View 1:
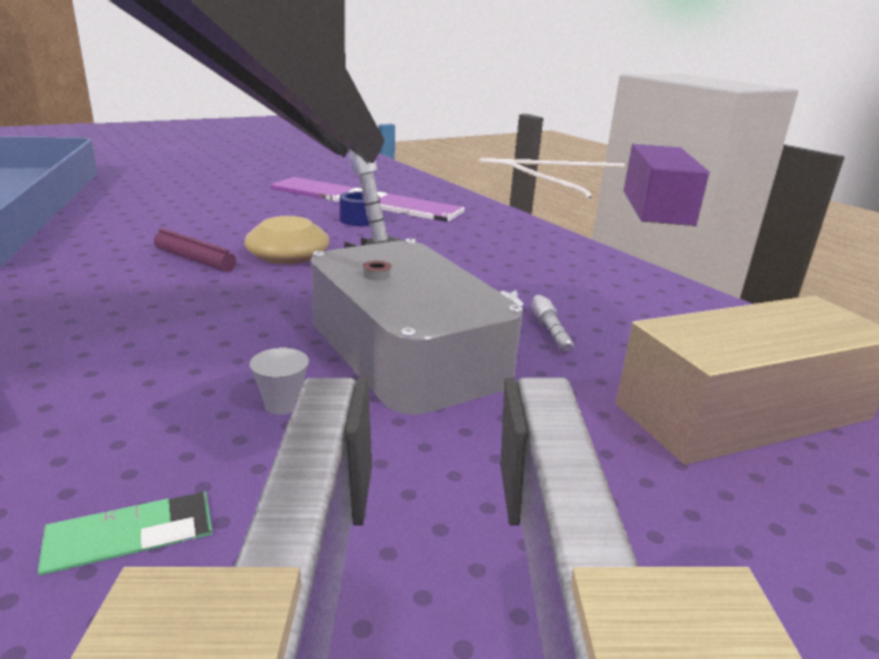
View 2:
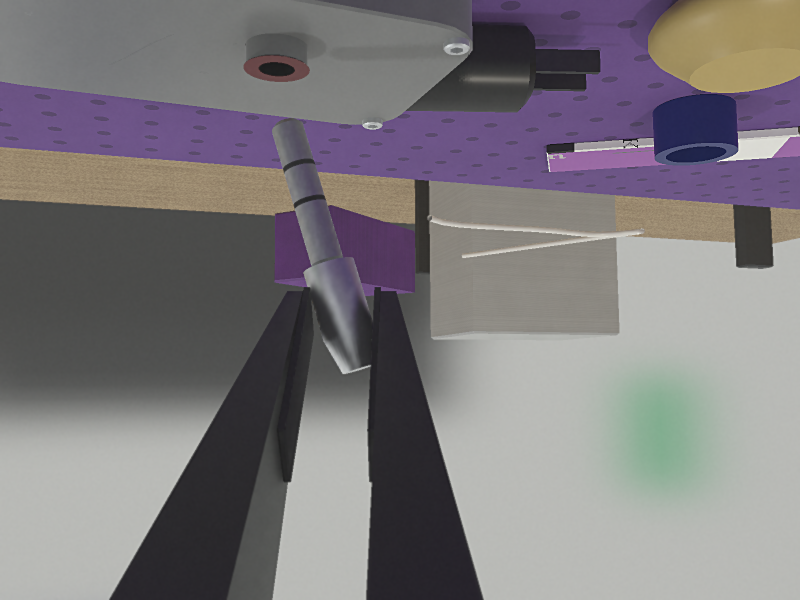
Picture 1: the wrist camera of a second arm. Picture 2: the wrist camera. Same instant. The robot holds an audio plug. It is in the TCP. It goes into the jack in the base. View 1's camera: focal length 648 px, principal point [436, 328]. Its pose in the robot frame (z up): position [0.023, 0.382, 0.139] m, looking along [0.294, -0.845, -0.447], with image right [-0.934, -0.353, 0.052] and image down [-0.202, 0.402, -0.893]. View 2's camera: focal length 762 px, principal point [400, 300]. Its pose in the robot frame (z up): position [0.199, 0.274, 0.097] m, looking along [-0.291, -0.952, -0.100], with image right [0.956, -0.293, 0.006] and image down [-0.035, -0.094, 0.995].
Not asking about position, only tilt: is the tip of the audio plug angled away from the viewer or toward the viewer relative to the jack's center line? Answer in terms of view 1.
Toward

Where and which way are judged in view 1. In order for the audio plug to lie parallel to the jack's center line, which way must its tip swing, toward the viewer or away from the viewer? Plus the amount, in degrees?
Away, 10°

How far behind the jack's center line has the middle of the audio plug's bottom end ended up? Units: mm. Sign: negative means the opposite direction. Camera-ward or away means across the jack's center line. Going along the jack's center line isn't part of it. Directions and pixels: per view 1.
3.6

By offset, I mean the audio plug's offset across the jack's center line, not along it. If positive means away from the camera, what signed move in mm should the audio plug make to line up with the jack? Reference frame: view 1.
-3.6 mm

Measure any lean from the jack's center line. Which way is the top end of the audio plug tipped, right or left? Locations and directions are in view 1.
It's tipped left.

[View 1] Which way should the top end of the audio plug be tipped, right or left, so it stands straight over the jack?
It should be tipped right.
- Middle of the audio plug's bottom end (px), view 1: [380, 241]
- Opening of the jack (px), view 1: [377, 265]
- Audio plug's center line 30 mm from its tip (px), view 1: [365, 171]
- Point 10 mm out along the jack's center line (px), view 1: [377, 243]
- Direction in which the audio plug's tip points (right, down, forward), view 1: [0.19, 0.94, 0.30]
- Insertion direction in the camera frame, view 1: [-0.05, 0.89, 0.45]
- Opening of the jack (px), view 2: [276, 69]
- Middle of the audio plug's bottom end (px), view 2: [286, 123]
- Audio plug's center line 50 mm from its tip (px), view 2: [358, 365]
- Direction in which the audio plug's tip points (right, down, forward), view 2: [-0.29, -0.95, 0.12]
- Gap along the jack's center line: 9.5 mm
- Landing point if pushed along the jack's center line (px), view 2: [286, 76]
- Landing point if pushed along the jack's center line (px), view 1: [380, 262]

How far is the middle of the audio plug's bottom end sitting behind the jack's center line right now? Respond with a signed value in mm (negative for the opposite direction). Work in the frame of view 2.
3.5
